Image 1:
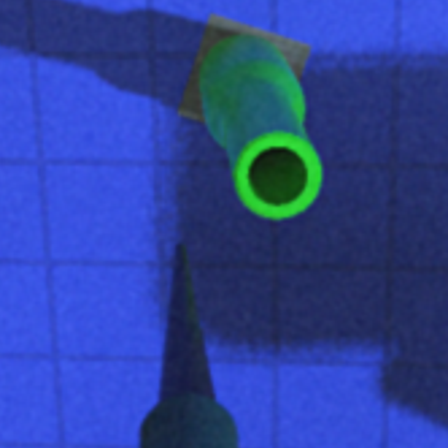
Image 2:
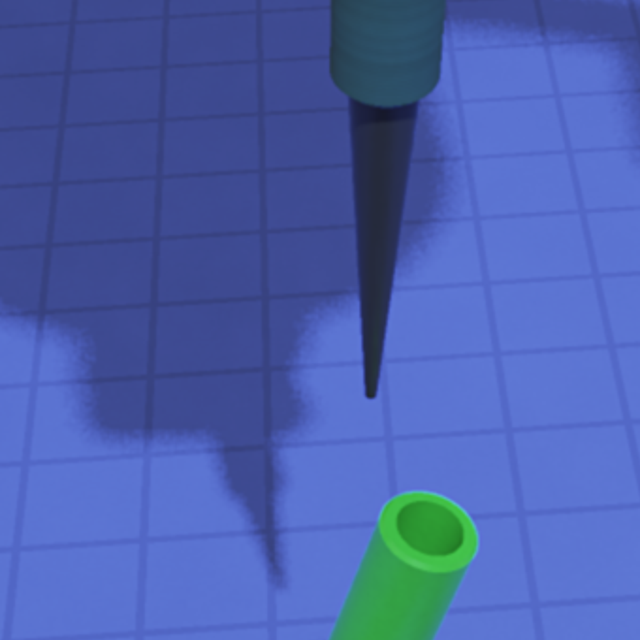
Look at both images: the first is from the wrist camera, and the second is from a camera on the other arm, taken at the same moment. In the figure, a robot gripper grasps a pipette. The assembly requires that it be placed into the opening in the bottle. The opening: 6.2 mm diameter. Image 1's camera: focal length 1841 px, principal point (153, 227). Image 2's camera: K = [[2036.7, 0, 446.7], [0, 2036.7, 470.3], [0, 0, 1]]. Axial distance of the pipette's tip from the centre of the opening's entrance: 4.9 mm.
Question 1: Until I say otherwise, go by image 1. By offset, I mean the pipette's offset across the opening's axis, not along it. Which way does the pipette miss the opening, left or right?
left
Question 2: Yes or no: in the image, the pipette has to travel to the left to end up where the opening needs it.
No
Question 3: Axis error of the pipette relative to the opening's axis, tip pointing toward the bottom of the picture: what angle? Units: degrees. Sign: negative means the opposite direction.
-13
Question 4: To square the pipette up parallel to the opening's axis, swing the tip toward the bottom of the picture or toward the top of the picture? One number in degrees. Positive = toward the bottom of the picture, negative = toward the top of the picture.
13
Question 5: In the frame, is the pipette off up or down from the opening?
down
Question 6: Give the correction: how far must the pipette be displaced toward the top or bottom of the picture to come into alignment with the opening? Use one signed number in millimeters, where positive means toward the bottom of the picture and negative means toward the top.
-6.5 mm
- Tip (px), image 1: (180, 248)
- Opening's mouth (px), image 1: (277, 176)
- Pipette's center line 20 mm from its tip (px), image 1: (184, 346)
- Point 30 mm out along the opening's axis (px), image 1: (300, 241)
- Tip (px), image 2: (370, 394)
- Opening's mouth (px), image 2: (430, 528)
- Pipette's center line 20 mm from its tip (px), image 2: (378, 224)
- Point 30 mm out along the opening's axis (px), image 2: (539, 283)
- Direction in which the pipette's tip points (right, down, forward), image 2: [-0.06, 0.66, 0.75]
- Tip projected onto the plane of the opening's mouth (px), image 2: (356, 431)
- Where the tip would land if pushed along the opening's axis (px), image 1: (179, 237)
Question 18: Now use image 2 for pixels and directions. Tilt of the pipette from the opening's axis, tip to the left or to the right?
Right
